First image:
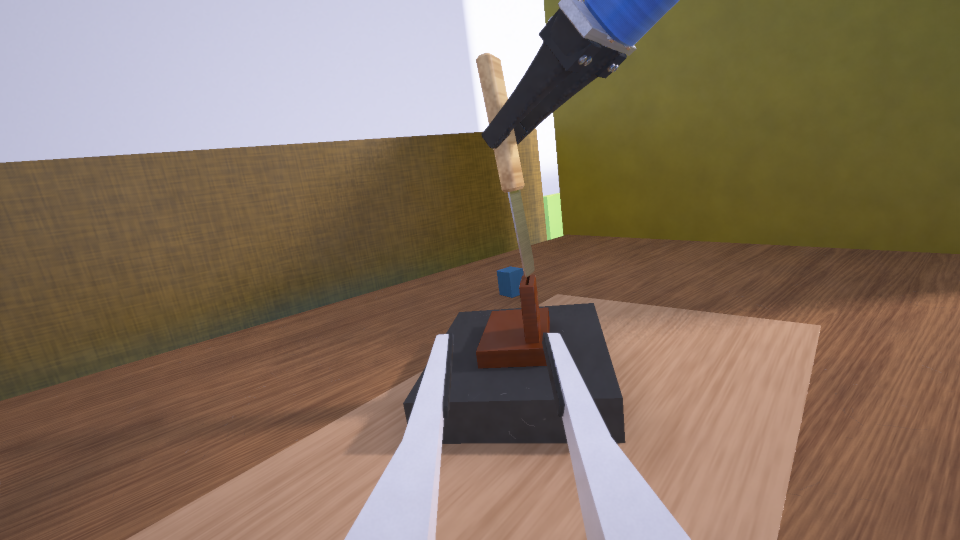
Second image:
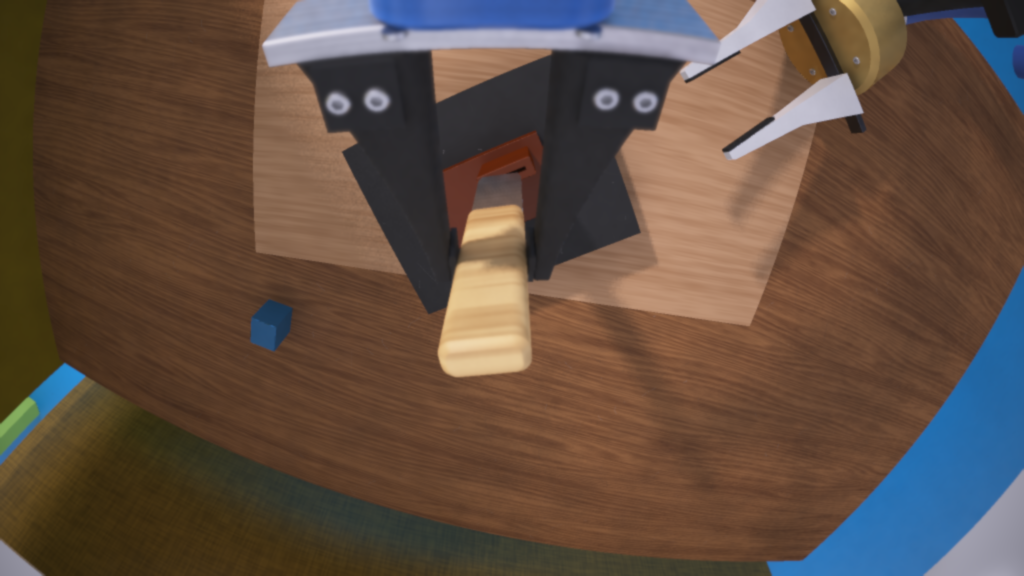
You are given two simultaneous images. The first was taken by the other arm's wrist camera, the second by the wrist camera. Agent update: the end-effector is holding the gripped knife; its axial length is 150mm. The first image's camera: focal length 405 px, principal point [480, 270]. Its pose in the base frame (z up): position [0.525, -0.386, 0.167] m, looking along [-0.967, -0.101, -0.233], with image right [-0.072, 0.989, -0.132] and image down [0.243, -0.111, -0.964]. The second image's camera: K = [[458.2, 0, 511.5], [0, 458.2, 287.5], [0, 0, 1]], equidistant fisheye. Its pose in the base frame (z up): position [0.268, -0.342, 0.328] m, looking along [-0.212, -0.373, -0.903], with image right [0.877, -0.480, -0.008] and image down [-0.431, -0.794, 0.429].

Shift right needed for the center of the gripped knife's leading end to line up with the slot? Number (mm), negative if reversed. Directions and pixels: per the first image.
-2.5
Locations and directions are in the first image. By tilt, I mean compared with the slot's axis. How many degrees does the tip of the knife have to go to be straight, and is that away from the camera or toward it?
2°, away from the camera
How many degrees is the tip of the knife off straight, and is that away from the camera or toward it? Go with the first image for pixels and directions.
2°, toward the camera
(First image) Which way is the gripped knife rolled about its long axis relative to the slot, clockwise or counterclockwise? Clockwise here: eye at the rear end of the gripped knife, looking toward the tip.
Clockwise
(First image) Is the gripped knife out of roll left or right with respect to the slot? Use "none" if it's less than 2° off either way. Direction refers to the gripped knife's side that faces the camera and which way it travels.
Left
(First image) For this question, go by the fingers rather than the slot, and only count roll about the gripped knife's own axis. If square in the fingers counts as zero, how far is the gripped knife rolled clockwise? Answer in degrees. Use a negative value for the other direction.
-8
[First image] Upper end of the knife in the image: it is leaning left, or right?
left
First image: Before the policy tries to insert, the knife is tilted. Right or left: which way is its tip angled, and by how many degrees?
Right, 5 degrees
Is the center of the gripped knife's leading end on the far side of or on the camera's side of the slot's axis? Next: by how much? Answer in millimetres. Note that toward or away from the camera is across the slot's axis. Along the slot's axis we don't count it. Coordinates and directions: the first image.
Far side, 2.2 mm
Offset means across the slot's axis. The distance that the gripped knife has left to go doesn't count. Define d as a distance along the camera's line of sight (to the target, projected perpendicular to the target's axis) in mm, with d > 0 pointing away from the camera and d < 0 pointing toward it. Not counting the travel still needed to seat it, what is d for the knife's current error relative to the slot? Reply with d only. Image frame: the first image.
2.2
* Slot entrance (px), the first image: [527, 280]
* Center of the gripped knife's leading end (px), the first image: [530, 274]
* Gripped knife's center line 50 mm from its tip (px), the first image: [517, 206]
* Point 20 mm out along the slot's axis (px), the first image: [524, 253]
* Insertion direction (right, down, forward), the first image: [0.13, 0.96, 0.23]
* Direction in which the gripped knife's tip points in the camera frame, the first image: [0.21, 0.96, 0.19]
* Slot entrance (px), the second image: [506, 176]
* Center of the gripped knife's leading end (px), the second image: [500, 175]
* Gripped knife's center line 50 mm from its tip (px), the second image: [497, 208]
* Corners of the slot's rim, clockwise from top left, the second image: [485, 182], [525, 165], [526, 169], [487, 186]
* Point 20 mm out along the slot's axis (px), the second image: [505, 184]
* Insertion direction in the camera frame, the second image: [0.01, -0.43, 0.90]
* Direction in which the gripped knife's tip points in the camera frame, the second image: [0.00, -0.51, 0.86]
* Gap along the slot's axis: 4.0 mm
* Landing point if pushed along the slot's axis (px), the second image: [500, 173]
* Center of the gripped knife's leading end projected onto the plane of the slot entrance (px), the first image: [530, 279]
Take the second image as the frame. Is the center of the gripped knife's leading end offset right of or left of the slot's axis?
Left
